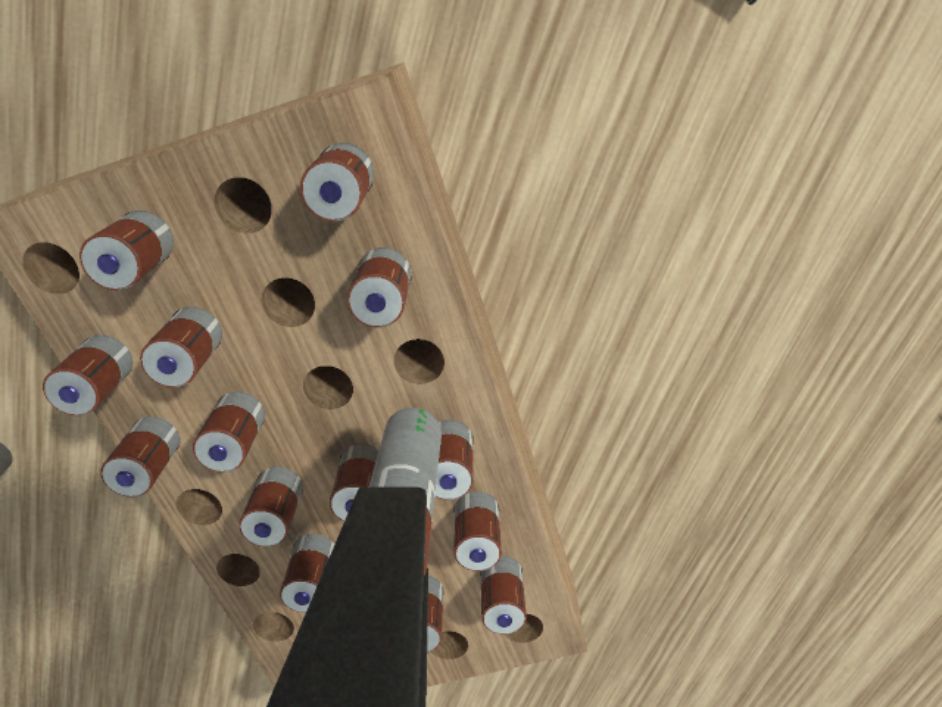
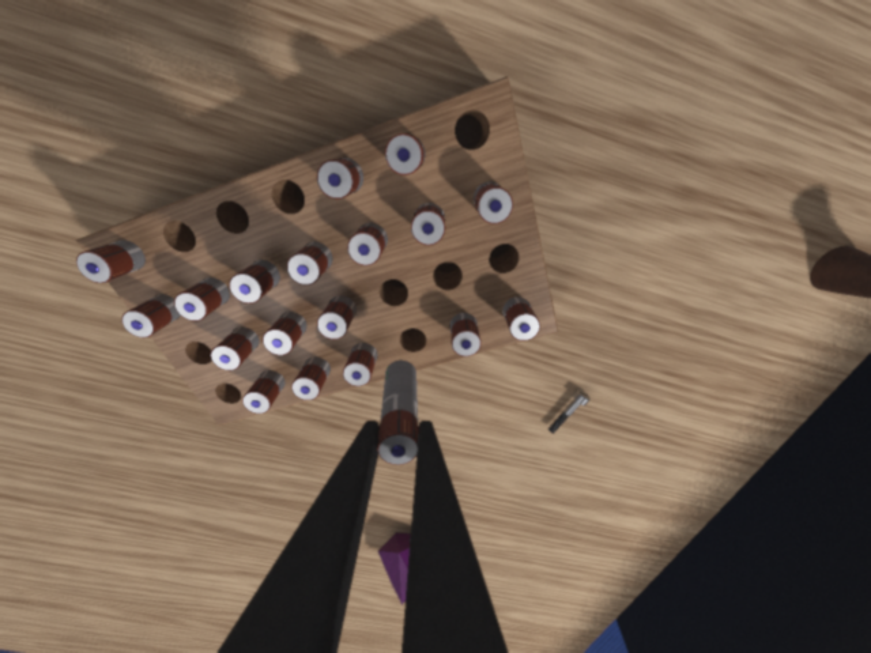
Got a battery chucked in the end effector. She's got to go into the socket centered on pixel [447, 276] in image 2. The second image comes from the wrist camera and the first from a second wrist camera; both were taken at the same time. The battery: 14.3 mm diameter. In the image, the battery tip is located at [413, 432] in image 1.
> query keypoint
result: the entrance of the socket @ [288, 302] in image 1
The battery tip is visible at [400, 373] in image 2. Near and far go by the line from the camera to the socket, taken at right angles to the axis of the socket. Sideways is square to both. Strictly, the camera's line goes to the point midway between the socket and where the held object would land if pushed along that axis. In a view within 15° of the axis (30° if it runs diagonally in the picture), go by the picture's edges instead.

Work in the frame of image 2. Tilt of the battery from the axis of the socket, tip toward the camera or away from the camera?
away
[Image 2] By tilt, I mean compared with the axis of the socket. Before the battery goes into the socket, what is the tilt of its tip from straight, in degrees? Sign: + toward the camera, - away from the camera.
-2°
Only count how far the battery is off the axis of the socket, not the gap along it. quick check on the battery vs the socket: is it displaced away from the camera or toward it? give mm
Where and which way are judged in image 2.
away from the camera, 38.0 mm
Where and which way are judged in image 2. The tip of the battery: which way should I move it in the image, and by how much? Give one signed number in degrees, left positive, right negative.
-4°
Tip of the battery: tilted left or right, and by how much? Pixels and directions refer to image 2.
Left by 4°
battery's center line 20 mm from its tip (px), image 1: [405, 475]
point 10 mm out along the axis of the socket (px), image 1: [279, 317]
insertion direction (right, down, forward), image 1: [-0.01, -0.45, 0.89]
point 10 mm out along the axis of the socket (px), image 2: [448, 282]
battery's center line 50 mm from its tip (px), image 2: [398, 450]
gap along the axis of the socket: 31.7 mm
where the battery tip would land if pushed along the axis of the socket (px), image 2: [406, 340]
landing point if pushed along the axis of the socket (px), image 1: [420, 372]
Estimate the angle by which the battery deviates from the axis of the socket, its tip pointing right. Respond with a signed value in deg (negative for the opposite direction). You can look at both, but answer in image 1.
3
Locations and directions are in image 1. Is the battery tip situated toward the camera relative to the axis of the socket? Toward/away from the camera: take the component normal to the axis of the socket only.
no
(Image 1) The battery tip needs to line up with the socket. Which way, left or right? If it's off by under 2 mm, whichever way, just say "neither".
left
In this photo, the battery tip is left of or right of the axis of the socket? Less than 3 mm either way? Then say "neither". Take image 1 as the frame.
right
